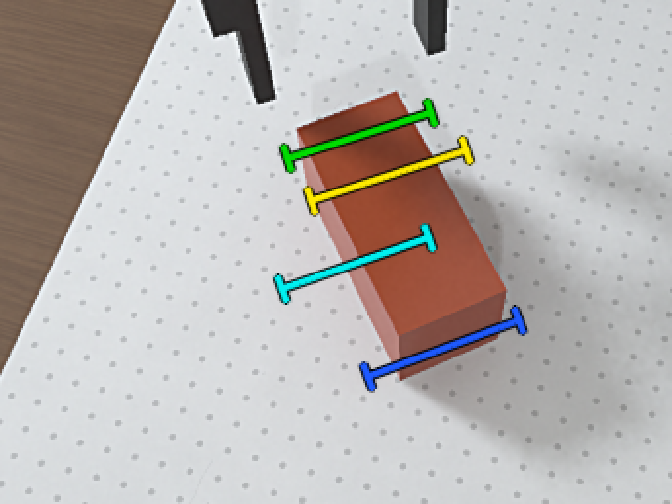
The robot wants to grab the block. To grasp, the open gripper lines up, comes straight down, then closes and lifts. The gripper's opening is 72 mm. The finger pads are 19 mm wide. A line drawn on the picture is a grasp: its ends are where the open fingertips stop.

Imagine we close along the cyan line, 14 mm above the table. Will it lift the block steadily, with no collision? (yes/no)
no
